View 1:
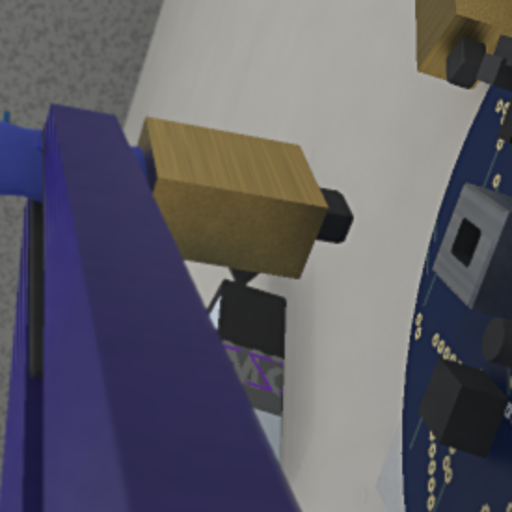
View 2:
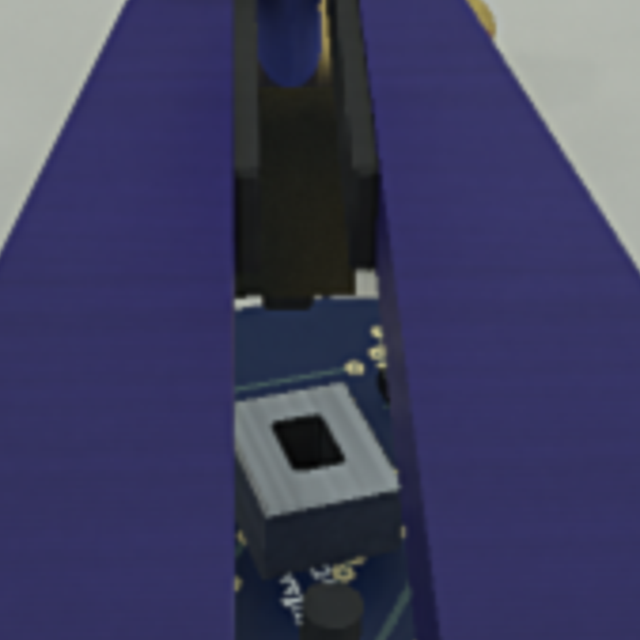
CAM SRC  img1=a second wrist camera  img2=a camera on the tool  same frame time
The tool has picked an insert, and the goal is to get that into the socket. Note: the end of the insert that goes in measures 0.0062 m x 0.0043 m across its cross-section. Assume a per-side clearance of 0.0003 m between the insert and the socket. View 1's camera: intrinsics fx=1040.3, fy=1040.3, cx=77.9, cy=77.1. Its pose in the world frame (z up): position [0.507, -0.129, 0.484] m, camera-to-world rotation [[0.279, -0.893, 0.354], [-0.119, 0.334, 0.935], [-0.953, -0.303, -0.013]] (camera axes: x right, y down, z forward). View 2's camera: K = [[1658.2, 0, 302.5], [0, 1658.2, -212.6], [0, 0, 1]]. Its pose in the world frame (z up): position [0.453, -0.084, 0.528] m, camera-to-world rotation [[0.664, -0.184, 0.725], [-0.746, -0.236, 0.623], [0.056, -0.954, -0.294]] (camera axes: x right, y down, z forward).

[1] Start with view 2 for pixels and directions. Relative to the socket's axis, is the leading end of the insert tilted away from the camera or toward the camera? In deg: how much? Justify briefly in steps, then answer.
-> Leading end at (286, 287)
20 mm back along its center line: (287, 96)
If it were straight, that would be at (299, 74)
The difference has a component of 19.1 px toward the camera
At about 5.79 px/mm, that's 19.1 / 5.79 = 3.3 mm
Its tail end leans asin(3.3 / 20) = 9° that way, so its leading end points away from the camera
Answer: Away, 9°
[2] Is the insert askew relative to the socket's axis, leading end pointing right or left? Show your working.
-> Leading end at (286, 287)
20 mm back along its center line: (287, 96)
If it were straight, that would be at (299, 74)
The difference has a component of 10.4 px left
At about 12.44 px/mm, that's 10.4 / 12.44 = 0.8 mm
Its tail end leans asin(0.8 / 20) = 2° that way, so its leading end points right
Answer: Right
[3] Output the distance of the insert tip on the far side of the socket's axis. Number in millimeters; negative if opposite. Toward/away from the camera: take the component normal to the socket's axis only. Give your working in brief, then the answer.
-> View 2: leading end at (286, 287), socket at (307, 442)
View 1: leading end at (343, 217), socket at (465, 242)
Let g be the gap along the axis, d the offset away from view 2's camera, and s the offset to the right in view 2
s ≈ -2.7 mm
In view 2 it looks 12.0 mm out along the axis: 0.78 g + 0.62 d + 0.01 s = 12.0
In view 1 it looks 1.7 mm across the axis (down is positive): -0.53 d - 0.85 s = 1.7
Solving: g = 14.5 mm, d = 1.1 mm
Answer: 1.1
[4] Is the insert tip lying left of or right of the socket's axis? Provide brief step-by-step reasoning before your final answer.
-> Leading end at (286, 287), socket at (307, 442)
Gap along the axis ≈ 14.6 mm
Pushed straight in, it lands at (277, 432)
Its miss has a component of 30.6 px left
Scale that way ≈ 11.48 px/mm
Offset = 30.6 / 11.48 = 2.7 mm
Answer: Left
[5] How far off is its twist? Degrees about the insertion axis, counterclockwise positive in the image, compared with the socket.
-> -17
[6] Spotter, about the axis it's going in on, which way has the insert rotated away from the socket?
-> Clockwise
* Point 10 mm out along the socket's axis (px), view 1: (388, 217)
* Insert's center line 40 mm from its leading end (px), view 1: (29, 162)
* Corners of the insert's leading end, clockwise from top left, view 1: (342, 193), (354, 217), (344, 242), (332, 218)
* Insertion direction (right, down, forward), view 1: [0.95, 0.30, 0.01]
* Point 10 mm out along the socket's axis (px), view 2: (314, 343)
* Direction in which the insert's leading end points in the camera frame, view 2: [-0.01, 0.89, 0.45]
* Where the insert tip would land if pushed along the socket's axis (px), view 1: (454, 253)
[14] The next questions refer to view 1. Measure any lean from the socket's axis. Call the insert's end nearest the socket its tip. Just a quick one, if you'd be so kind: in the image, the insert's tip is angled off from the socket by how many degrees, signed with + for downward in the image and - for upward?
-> -7°
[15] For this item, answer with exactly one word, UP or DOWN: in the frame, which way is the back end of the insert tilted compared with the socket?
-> DOWN
